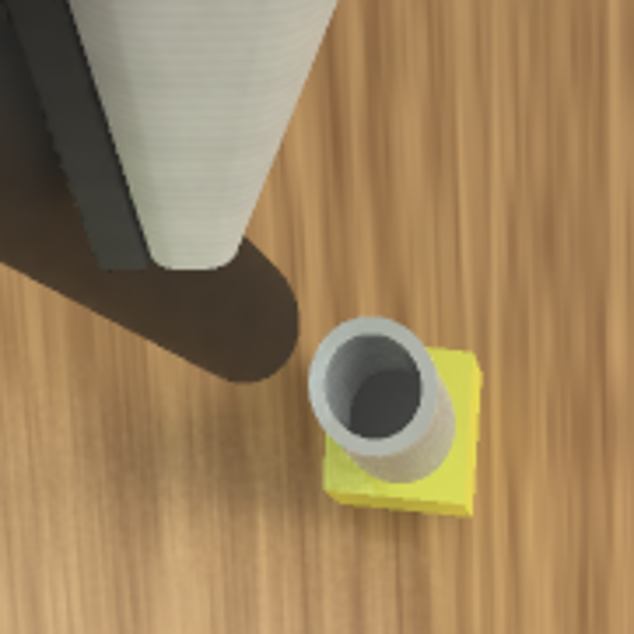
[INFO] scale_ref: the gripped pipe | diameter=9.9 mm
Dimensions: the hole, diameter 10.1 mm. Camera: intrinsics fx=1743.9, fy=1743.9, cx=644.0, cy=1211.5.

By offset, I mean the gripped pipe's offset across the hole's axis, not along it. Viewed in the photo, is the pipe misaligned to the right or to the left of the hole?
Left
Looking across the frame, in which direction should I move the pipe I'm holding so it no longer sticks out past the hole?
To the right.
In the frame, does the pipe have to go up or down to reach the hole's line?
It has to go up in the frame.
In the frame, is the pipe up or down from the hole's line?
It's down from the line in the frame.
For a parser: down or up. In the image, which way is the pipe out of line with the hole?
down
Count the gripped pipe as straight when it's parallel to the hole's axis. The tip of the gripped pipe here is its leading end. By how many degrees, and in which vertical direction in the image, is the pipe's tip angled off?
5° up
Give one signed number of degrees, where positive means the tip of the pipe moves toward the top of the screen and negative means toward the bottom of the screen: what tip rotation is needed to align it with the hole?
-5
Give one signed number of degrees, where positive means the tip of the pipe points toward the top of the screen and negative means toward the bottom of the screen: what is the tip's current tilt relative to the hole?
5
